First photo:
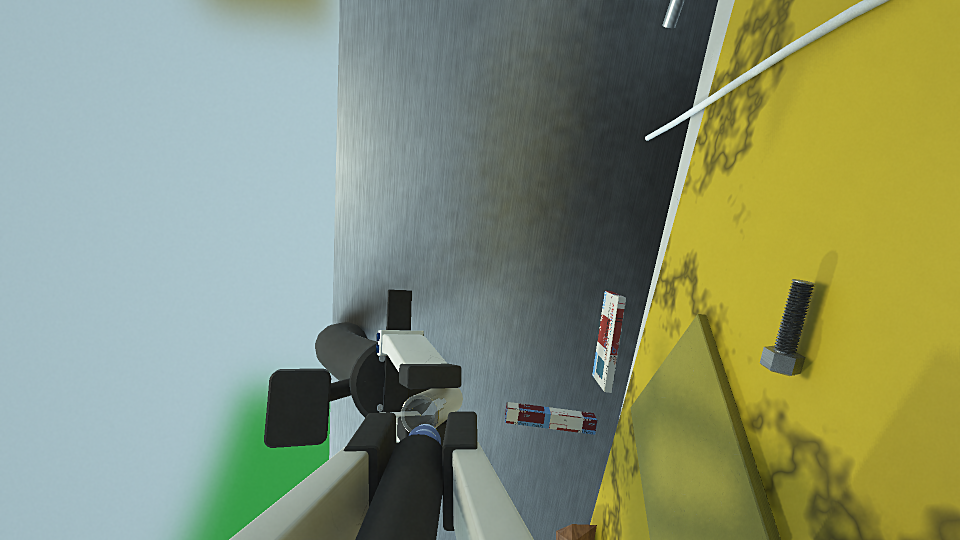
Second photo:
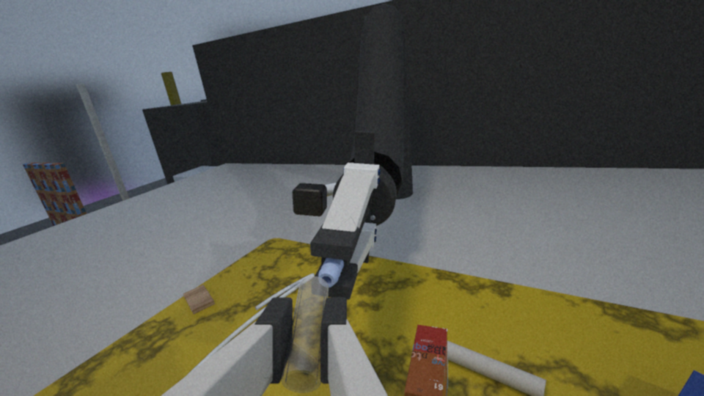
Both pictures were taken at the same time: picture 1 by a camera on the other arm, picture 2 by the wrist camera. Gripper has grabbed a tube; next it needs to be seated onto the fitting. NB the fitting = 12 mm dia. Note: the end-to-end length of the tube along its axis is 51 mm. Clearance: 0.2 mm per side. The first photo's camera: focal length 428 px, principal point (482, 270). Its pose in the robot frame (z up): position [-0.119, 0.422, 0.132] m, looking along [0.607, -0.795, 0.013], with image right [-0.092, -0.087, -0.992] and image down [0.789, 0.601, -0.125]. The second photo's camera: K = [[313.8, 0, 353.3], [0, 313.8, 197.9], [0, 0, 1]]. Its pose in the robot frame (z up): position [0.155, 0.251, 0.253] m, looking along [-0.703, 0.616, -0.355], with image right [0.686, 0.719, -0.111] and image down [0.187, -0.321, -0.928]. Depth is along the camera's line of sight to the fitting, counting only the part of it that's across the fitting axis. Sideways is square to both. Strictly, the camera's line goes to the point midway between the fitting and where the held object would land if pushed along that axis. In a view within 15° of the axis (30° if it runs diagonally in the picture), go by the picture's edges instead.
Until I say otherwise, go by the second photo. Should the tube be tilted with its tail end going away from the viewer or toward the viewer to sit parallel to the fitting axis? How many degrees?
4° toward
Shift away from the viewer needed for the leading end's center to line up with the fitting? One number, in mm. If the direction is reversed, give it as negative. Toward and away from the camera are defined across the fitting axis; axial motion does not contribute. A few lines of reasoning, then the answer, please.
The second photo: leading end at (314, 286), fitting at (326, 280)
The first photo: leading end at (419, 415), fitting at (425, 436)
Let g be the gap along the axis, d the offset away from the second photo's camera, and s the offset to the right in the second photo
s ≈ -4.7 mm
In the second photo it looks 5.7 mm out along the axis: 0.61 g + 0.79 d + 0.02 s = 5.7
In the first photo it looks -4.5 mm across the axis (right is positive): 0.79 d + 0.61 s = -4.5
Solving: g = 12.2 mm, d = -2.1 mm
Final answer: 2.1
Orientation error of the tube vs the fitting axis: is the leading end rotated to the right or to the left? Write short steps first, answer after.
Leading end at (314, 286)
50 mm back along its center line: (301, 379)
If it were straight, that would be at (275, 363)
The difference has a component of 30.3 px to the right
At about 2.55 px/mm, that's 30.3 / 2.55 = 11.9 mm
Its tail end leans asin(11.9 / 50) = 14° that way, so its leading end points to the left
Final answer: left
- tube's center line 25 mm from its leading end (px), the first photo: (435, 405)
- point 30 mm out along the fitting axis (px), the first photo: (433, 408)
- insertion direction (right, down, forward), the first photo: [0.02, 0.03, -1.00]
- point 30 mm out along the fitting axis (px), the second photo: (310, 316)
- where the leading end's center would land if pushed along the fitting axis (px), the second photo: (320, 274)
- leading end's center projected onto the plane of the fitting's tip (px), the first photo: (415, 427)
